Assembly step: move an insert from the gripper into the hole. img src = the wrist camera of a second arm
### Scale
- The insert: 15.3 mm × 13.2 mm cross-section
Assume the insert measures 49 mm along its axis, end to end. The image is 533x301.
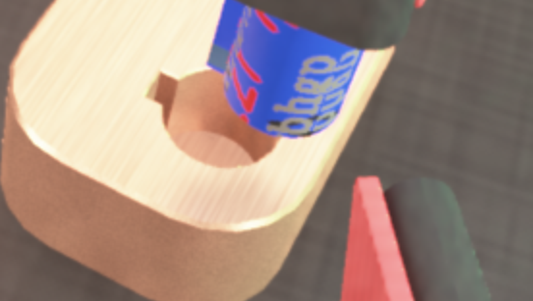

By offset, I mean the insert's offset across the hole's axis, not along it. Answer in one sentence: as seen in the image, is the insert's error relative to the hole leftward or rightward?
Its error is rightward.
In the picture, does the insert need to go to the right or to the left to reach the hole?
It needs to go to the left.
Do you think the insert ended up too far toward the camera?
Yes
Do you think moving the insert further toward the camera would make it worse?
Yes
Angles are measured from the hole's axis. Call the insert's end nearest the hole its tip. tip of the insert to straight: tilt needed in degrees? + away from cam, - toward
+2°
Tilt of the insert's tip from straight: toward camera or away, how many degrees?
Toward, 2°
